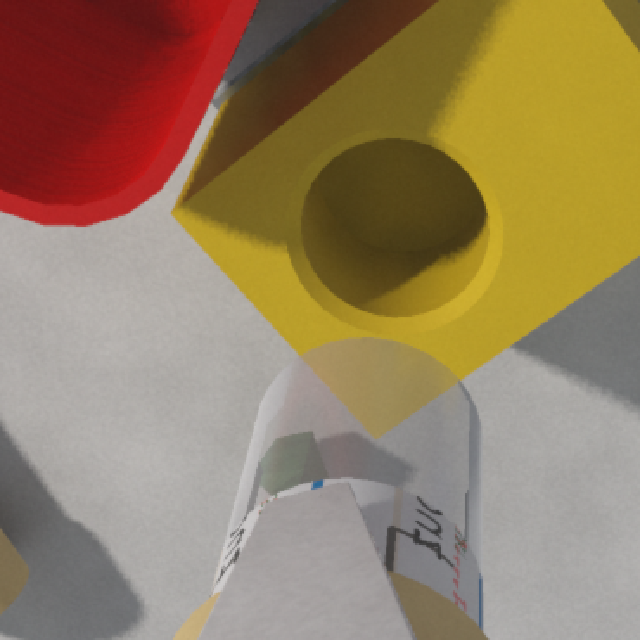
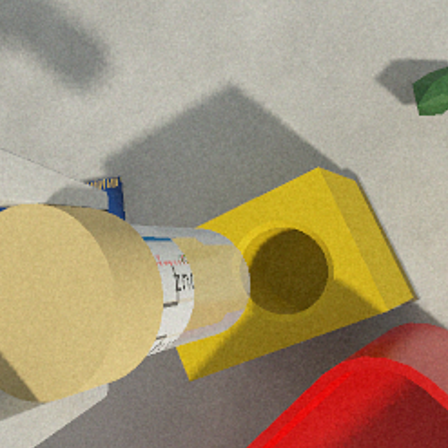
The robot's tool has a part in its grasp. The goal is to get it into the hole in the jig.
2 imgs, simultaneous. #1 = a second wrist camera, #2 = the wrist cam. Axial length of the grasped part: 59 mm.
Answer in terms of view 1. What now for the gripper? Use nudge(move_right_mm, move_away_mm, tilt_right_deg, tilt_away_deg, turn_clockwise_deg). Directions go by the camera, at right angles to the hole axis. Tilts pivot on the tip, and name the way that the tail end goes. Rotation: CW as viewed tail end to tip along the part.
nudge(-0.1, 0.4, 0, 0, 0)
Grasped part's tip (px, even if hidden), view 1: [369, 436]
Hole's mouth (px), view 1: [394, 235]
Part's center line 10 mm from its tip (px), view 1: [363, 485]
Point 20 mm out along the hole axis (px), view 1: [386, 295]
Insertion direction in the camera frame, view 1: [0.01, -0.50, 0.87]
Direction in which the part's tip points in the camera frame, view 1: [0.01, -0.50, 0.86]
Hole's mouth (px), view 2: [280, 271]
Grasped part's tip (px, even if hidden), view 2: [198, 282]
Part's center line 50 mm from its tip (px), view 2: [65, 298]
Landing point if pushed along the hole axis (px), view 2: [279, 272]
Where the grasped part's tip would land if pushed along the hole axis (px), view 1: [395, 232]
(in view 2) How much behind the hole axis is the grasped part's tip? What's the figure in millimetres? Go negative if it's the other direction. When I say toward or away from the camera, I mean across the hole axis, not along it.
0.3
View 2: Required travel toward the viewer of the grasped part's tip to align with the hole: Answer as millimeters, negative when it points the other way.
0.3
